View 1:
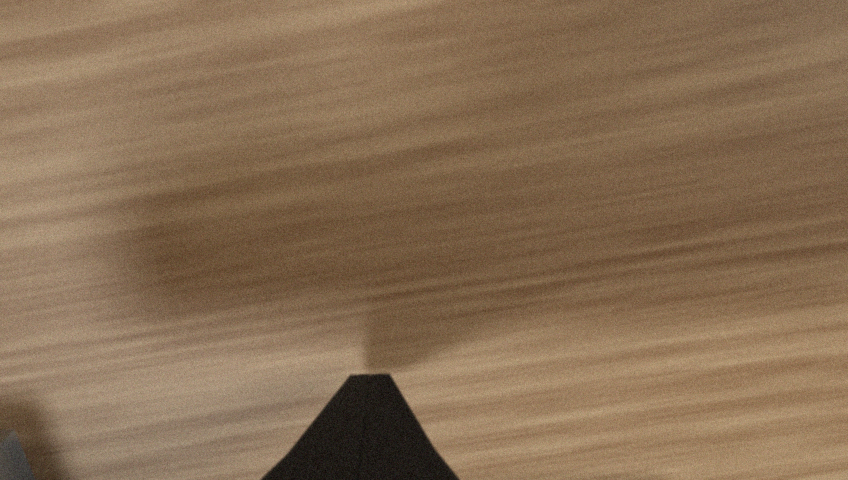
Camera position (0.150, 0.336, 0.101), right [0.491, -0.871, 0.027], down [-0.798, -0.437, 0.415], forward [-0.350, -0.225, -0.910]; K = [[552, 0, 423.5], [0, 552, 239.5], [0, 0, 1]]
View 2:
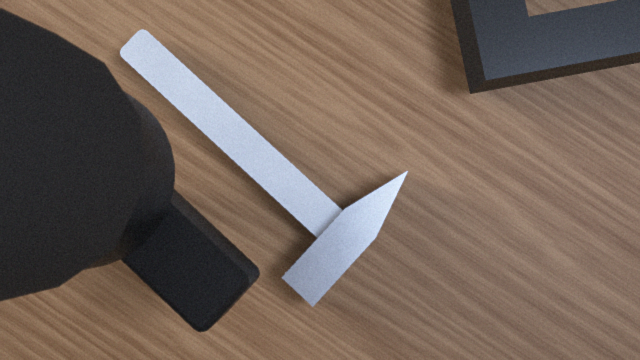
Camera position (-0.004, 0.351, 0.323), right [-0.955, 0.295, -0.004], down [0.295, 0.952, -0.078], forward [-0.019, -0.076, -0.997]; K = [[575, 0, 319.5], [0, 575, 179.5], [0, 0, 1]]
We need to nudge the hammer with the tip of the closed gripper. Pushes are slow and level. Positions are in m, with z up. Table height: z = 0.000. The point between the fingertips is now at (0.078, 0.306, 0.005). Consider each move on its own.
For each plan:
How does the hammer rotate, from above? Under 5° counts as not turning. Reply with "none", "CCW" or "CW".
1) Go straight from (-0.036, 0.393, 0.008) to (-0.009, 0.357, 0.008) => none
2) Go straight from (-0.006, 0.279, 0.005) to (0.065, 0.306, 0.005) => CCW
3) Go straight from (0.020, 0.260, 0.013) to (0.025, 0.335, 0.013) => CCW
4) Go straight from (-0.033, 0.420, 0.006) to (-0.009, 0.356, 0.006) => none
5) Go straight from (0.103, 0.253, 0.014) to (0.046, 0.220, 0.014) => CW
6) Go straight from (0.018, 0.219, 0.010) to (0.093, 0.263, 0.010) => CCW
